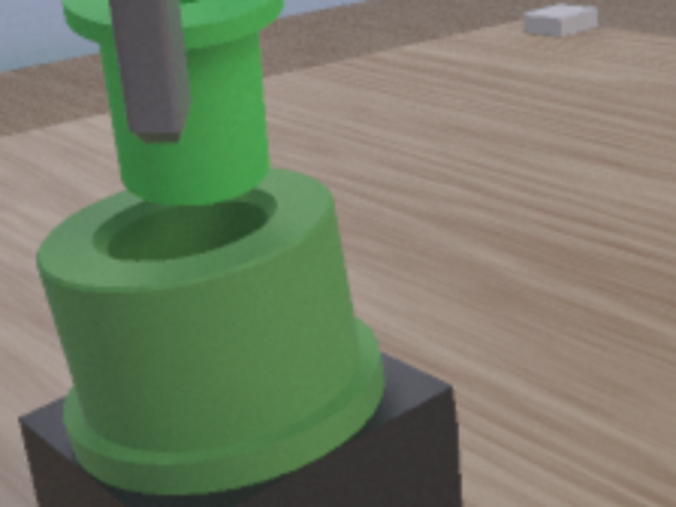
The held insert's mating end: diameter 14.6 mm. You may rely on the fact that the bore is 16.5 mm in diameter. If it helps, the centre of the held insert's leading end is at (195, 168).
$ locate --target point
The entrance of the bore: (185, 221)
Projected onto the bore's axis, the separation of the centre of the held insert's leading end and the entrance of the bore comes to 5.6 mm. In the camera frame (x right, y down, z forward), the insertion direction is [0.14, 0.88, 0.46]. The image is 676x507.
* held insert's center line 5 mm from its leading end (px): (189, 122)
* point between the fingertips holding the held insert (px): (188, 71)
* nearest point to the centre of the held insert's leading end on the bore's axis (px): (172, 169)
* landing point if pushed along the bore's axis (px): (207, 219)
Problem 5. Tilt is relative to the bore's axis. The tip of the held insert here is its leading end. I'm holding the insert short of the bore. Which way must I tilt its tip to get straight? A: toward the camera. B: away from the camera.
A
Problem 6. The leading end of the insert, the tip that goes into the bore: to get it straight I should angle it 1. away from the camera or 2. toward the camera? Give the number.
2
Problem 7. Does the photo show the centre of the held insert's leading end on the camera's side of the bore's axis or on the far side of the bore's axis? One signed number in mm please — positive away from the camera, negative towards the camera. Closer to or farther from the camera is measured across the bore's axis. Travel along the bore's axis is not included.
-1.0
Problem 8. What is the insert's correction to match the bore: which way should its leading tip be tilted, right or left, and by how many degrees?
Right, 5 degrees
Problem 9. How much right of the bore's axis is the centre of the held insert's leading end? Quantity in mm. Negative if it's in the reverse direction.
2.2
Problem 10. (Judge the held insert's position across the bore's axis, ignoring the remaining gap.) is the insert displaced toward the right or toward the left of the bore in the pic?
toward the right
